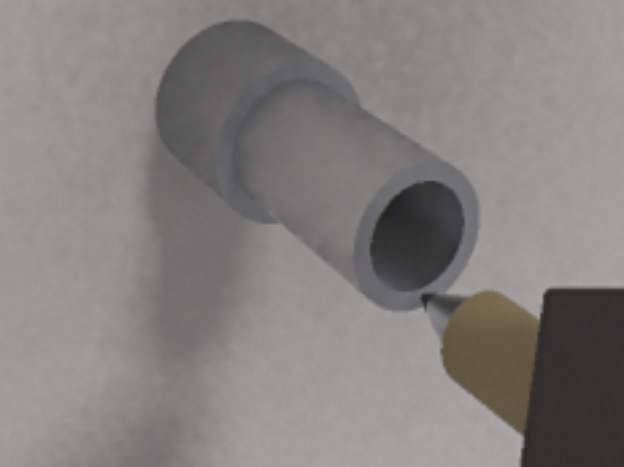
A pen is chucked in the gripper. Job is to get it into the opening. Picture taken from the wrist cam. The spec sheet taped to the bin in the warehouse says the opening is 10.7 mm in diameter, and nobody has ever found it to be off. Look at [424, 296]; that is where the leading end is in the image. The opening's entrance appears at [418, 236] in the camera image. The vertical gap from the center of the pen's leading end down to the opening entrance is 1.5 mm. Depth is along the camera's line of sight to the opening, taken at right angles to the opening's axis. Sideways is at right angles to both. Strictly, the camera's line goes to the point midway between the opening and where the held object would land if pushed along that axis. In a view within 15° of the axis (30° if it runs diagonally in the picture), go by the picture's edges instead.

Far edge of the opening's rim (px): [451, 262]
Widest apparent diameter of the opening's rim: 118 px
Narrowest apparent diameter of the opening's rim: 85 px
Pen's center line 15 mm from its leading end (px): [502, 354]
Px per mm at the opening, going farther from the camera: 8.1
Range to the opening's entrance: 16.9 cm
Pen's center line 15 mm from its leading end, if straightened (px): [502, 360]
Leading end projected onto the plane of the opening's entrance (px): [416, 291]
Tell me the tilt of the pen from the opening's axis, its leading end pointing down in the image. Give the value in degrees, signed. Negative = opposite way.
1
